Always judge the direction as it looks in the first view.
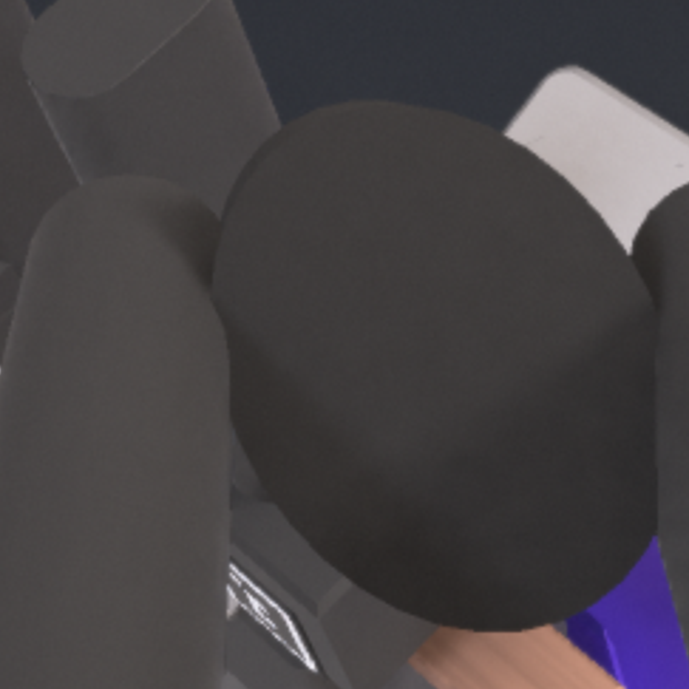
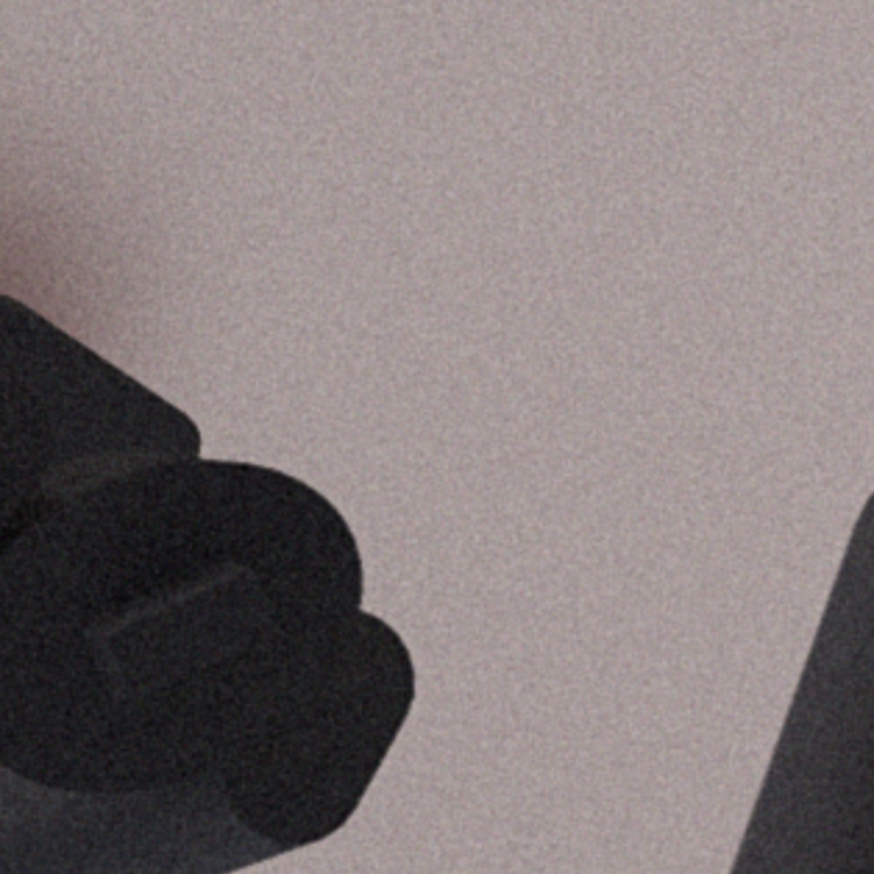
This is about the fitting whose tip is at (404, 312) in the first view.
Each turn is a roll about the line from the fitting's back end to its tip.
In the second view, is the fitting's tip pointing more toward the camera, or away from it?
toward
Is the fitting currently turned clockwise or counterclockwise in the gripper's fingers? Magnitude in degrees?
counterclockwise, 32°
